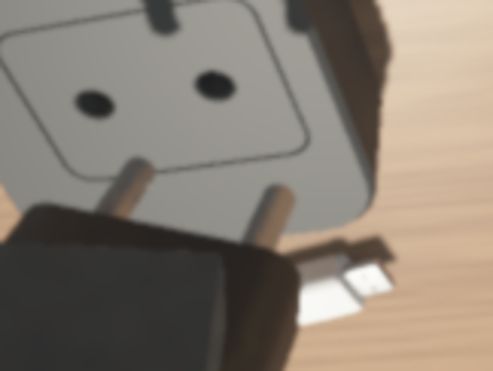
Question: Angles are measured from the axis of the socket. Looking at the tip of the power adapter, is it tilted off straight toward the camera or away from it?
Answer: Away
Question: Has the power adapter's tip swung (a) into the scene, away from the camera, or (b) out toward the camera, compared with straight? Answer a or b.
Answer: a
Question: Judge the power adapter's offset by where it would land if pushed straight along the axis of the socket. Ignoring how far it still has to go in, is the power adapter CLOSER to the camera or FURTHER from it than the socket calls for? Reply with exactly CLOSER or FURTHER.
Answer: CLOSER
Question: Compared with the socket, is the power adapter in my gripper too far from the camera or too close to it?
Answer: It's too close to the camera.
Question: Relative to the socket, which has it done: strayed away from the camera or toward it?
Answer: toward
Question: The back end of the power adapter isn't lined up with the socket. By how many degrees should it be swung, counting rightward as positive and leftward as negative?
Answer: +11°
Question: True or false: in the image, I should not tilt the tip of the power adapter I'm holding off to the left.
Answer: False
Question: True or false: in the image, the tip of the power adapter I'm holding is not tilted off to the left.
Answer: True
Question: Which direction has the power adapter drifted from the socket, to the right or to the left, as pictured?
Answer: It has drifted to the right.
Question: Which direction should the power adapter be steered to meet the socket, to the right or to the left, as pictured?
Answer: It should be steered to the left.
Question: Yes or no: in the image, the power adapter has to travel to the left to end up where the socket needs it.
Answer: Yes
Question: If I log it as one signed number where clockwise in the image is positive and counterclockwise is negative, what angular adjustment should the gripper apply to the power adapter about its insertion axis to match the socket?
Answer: -18°
